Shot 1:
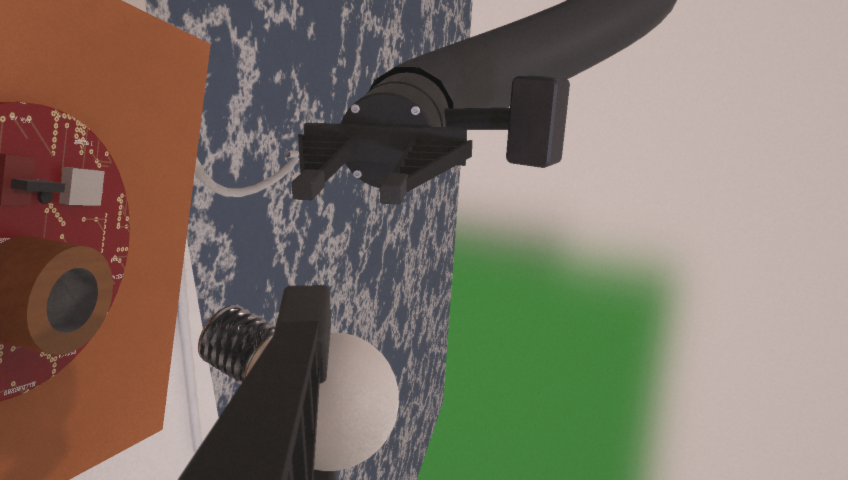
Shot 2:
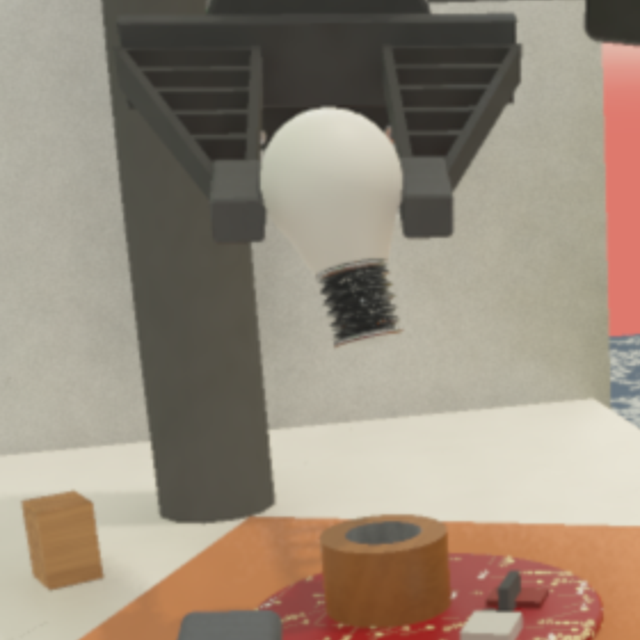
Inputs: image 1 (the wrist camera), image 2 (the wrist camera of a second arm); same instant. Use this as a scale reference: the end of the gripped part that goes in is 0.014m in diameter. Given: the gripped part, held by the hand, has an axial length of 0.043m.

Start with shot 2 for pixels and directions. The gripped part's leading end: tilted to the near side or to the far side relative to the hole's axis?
near side

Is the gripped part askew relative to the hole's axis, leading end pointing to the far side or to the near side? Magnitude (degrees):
near side, 15°

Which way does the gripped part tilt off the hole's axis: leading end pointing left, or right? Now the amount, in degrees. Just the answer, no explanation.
right, 9°

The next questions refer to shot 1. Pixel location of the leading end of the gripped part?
(221, 332)

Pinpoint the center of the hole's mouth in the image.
(73, 300)

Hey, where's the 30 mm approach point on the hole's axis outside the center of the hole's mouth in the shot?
(190, 325)

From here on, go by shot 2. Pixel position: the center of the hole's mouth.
(383, 532)

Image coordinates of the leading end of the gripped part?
(368, 341)

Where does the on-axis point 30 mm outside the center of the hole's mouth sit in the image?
(371, 381)

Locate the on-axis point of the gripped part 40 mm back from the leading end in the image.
(319, 130)

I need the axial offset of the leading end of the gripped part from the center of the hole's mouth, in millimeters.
37.6 mm

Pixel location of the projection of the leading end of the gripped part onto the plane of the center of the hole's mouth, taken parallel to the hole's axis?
(383, 532)

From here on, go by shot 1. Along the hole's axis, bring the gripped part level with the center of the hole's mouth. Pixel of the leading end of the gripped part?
(73, 300)
